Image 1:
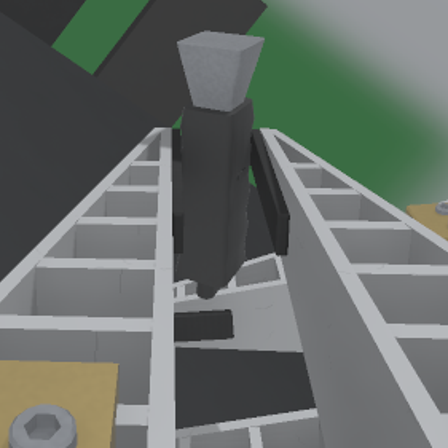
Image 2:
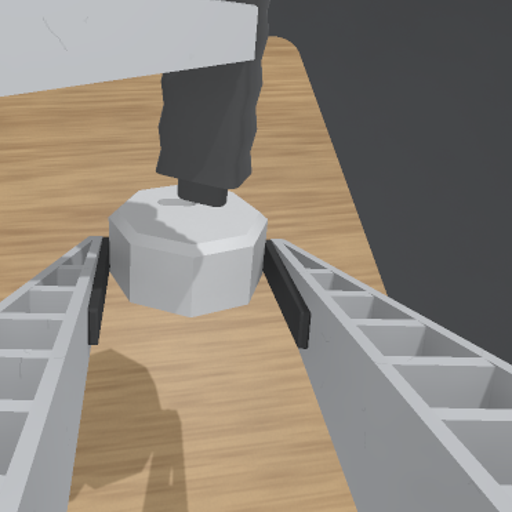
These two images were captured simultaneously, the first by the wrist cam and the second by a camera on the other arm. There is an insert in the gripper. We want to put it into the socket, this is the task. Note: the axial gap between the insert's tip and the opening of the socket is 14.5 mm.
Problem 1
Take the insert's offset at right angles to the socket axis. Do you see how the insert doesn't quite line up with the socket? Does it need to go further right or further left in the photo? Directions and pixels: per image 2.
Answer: It needs to go further left.
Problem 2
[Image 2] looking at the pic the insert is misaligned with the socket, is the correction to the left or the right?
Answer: to the left
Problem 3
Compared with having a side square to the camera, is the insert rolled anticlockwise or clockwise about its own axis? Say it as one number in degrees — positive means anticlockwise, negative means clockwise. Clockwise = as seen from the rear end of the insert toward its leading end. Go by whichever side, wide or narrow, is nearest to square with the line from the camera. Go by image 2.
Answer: -19
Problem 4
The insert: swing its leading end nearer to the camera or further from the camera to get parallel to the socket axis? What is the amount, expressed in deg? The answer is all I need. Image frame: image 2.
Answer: 0°
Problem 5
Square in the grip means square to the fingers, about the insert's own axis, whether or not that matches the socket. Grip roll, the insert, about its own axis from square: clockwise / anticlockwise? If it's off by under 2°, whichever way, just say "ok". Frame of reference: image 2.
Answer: Clockwise
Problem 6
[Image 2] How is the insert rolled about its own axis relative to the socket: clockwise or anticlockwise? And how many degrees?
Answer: 26° clockwise
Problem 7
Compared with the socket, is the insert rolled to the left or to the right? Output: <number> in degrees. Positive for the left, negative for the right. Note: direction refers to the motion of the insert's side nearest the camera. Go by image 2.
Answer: 26
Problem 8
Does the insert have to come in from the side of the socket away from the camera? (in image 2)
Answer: No
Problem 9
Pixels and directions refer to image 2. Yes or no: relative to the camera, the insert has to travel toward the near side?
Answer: No
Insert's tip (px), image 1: [210, 288]
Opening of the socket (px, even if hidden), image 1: [60, 349]
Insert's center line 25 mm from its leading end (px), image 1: [215, 176]
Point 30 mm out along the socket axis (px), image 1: [57, 221]
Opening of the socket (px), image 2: [177, 202]
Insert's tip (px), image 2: [201, 199]
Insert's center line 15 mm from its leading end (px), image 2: [208, 117]
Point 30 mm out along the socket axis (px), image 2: [182, 74]
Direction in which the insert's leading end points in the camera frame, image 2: [-0.05, 0.93, 0.36]
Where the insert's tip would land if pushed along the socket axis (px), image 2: [197, 272]
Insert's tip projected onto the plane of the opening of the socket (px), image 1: [207, 348]
